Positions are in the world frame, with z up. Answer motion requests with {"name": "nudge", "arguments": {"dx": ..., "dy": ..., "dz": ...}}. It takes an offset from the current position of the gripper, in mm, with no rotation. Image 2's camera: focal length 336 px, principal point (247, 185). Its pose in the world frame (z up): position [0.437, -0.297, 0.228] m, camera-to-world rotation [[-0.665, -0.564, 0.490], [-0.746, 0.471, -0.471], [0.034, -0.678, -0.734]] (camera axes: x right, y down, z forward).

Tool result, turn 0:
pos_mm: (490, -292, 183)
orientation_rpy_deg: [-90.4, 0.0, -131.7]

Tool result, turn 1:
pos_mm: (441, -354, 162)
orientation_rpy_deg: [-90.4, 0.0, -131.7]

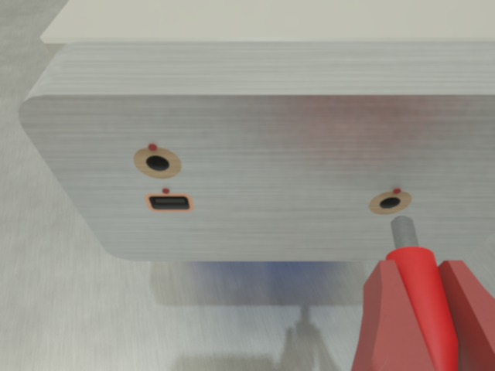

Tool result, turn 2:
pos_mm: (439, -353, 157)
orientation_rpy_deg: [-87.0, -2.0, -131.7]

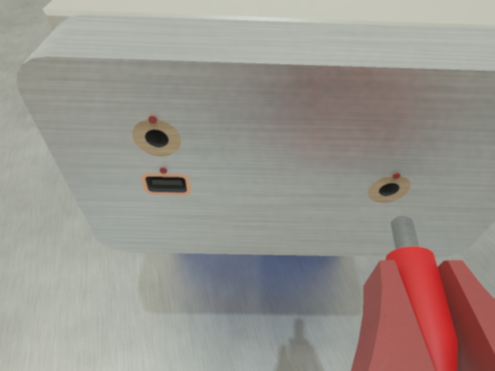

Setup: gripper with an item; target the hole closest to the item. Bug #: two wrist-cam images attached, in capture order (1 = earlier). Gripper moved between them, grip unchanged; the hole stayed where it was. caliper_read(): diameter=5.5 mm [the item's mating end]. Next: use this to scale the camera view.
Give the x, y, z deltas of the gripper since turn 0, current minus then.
(-51, -61, -26)
